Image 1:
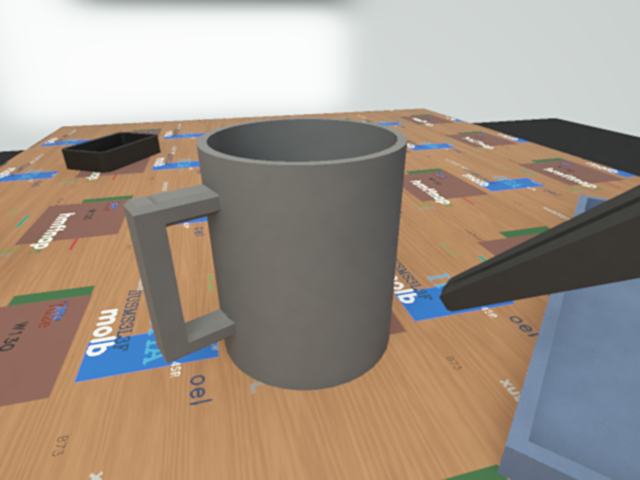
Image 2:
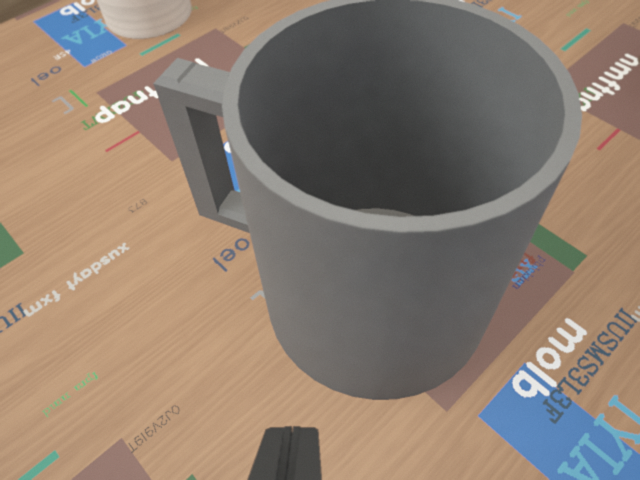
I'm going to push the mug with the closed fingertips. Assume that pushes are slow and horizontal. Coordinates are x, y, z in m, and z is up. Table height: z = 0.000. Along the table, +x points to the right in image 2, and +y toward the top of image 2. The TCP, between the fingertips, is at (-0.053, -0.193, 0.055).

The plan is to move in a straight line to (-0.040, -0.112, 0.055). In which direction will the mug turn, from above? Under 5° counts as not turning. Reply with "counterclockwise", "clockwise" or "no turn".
clockwise

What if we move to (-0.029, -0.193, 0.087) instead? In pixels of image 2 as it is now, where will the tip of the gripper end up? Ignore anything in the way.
(427, 381)
